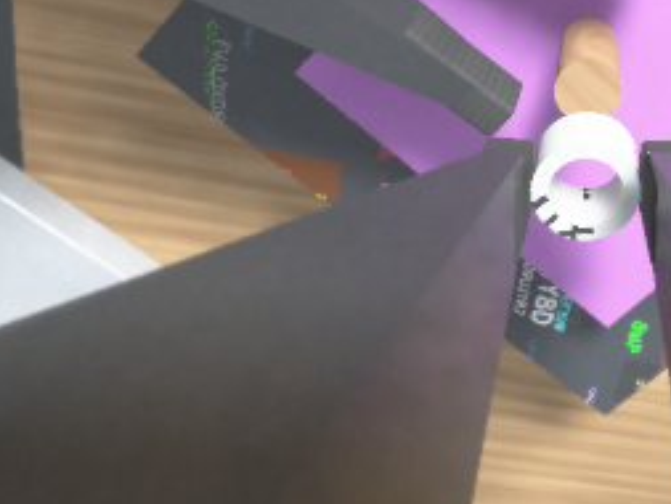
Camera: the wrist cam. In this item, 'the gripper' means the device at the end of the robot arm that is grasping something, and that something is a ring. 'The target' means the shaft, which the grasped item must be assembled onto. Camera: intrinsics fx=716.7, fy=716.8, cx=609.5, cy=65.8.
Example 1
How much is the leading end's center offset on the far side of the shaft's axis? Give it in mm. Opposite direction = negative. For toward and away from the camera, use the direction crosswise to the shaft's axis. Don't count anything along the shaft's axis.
15
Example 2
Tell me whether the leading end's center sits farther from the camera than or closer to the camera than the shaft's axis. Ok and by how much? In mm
15 mm farther
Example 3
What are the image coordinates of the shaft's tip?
[588, 92]
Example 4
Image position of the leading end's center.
[586, 157]
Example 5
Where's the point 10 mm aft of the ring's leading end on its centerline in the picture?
[586, 181]
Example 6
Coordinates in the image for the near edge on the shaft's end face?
[588, 59]
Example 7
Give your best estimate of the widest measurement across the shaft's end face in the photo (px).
68
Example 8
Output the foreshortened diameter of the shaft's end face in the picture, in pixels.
63
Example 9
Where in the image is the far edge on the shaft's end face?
[588, 123]
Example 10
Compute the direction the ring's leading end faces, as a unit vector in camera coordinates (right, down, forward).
[-0.02, -0.34, 0.94]
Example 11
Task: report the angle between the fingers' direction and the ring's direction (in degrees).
12.3
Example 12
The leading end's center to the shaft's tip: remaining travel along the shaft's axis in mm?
0 mm
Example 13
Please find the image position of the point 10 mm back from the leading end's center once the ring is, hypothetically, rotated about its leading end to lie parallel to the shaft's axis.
[586, 181]
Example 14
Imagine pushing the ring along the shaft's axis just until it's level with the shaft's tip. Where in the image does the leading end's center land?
[586, 157]
